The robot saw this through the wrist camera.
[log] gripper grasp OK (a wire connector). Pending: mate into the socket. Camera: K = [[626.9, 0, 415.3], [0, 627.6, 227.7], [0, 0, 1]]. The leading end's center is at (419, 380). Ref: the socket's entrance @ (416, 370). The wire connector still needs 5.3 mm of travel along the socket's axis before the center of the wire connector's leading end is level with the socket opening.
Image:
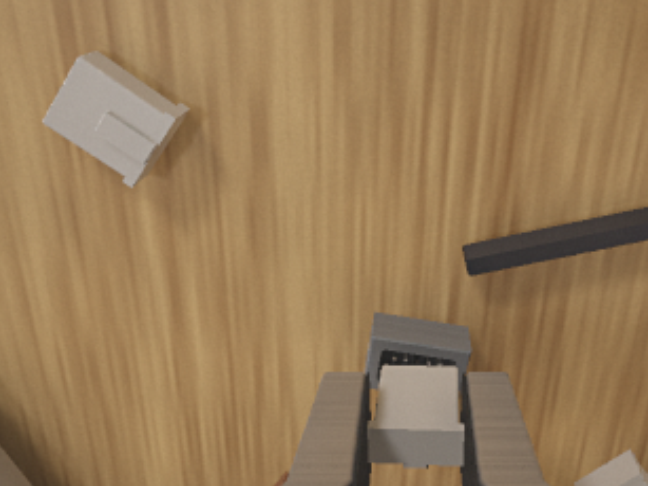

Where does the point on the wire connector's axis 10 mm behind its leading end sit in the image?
(417, 412)

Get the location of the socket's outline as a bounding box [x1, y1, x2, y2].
[375, 349, 457, 391]

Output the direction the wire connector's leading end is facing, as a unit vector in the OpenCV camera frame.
[0.04, -0.40, 0.92]

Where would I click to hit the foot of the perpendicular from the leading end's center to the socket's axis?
(416, 386)

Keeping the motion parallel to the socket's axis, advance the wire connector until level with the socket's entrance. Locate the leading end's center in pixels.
(419, 364)

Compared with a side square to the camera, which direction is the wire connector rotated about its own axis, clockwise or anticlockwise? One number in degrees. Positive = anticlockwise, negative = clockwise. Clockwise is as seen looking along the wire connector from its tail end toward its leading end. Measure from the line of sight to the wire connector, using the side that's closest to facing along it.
3

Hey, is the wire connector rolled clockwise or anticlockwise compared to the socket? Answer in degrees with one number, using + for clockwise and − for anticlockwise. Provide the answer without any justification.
-10

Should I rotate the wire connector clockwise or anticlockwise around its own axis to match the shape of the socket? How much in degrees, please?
10 degrees clockwise

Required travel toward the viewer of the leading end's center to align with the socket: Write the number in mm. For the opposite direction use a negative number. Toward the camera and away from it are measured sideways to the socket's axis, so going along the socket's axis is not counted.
-1.6

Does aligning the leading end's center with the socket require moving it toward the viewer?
no
